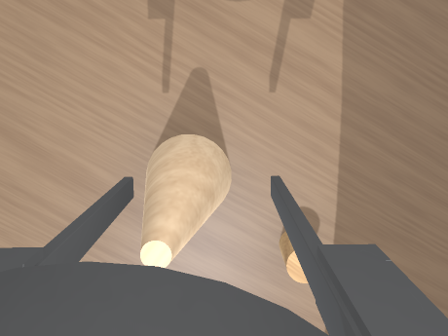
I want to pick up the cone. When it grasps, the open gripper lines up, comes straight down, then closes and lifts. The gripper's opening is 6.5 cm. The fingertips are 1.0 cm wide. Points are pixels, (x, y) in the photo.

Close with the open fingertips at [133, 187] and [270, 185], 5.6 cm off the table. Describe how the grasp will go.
A finger catches its edge, and pushes it aside.
